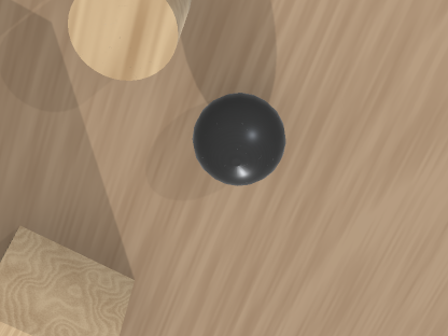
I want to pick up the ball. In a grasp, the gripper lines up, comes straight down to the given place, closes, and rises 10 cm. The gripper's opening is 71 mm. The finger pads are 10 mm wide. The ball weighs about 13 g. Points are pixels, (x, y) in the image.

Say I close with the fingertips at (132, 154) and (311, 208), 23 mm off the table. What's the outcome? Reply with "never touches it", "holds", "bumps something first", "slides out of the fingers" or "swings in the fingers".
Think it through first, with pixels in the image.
Way in: clear.
The fingers overlap it by 7 mm from their tips.
They meet a corner or a slope.
That's too steep for friction to hold.
Answer: slides out of the fingers
